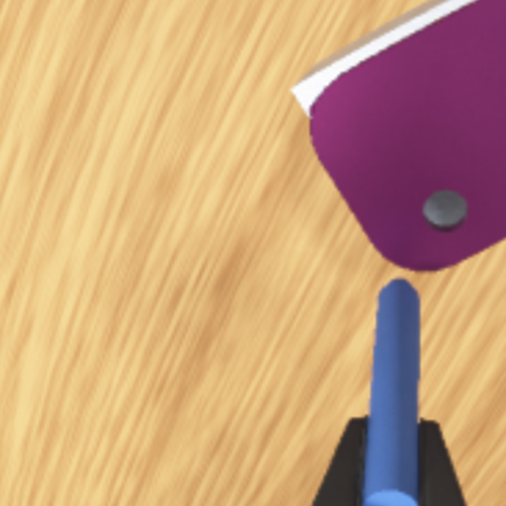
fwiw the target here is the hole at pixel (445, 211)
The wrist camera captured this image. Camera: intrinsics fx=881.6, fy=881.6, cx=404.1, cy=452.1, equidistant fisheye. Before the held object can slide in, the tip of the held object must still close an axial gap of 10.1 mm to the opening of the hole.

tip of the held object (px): (399, 287)
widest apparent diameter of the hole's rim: 45 px
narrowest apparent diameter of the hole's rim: 42 px
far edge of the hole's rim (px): (446, 232)
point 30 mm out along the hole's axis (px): (451, 248)
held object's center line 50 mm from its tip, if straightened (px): (397, 377)
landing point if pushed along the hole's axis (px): (399, 273)
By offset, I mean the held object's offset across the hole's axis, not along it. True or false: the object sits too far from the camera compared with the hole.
True
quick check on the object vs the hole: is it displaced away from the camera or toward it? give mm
away from the camera, 16 mm
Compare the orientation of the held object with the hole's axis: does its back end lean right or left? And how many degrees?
left, 1°
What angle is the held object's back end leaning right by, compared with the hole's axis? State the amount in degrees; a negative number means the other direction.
-1
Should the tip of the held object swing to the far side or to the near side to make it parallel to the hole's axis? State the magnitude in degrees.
far side, 9°
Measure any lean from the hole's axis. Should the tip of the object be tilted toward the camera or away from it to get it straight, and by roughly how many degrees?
Away from the camera, 9°
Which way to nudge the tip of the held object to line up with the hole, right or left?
right
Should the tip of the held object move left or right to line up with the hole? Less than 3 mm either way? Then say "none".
right
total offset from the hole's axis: 20 mm
